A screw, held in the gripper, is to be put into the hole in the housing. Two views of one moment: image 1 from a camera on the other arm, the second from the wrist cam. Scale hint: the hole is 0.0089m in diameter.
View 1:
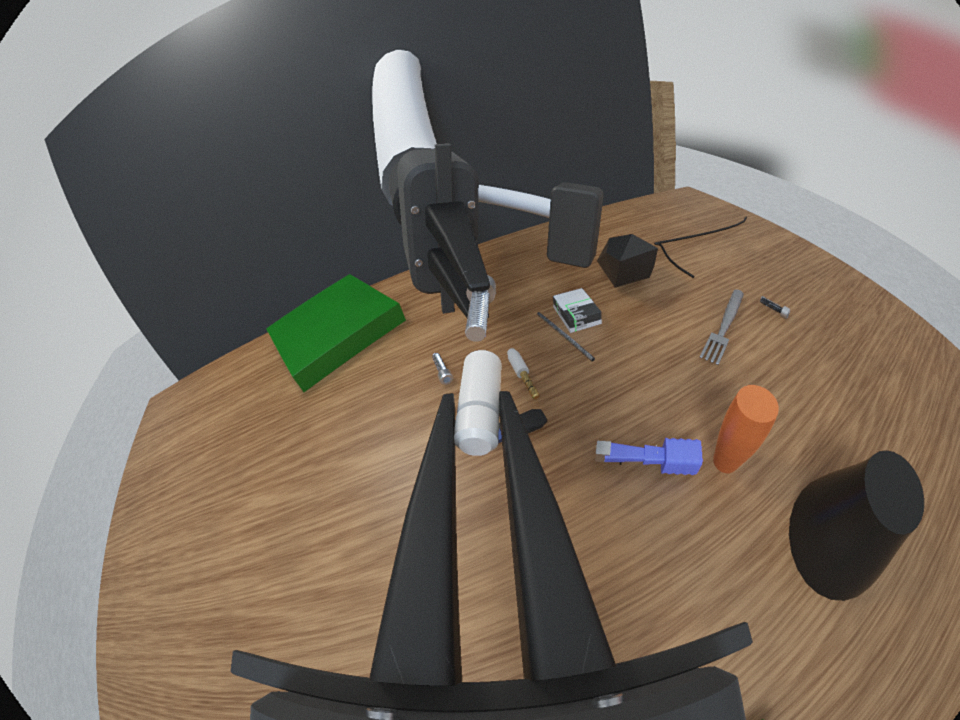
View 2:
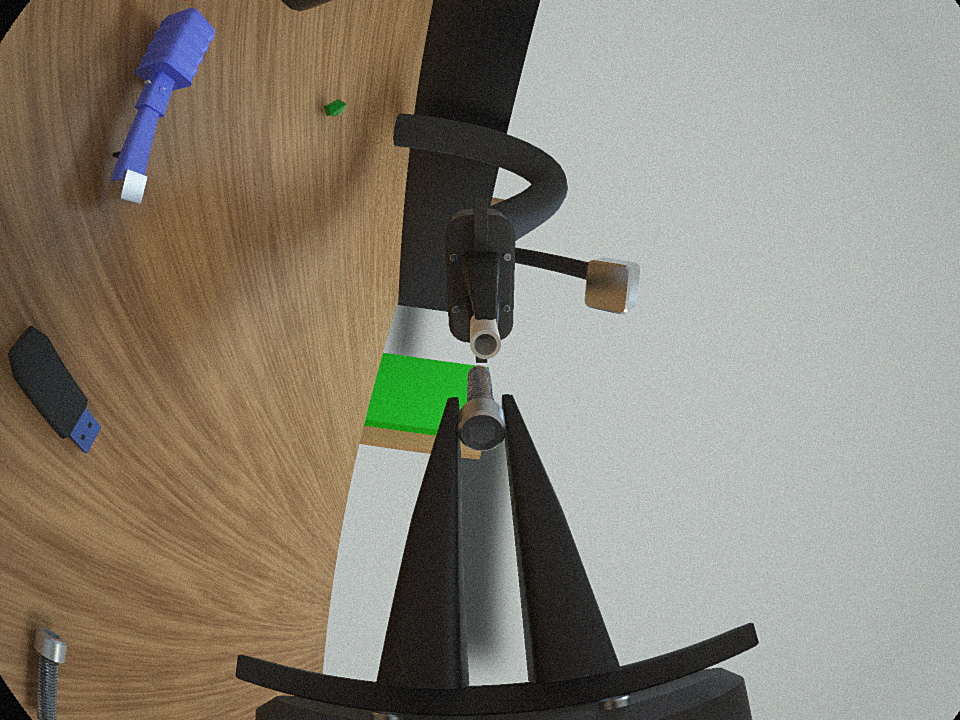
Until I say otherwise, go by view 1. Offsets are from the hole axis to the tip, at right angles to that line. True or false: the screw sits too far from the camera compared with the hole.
True

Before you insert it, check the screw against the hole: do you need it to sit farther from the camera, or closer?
Closer

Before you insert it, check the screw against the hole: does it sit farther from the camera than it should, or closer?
Farther

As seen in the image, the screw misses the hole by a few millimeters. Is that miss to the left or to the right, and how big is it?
To the left, 3.7 mm
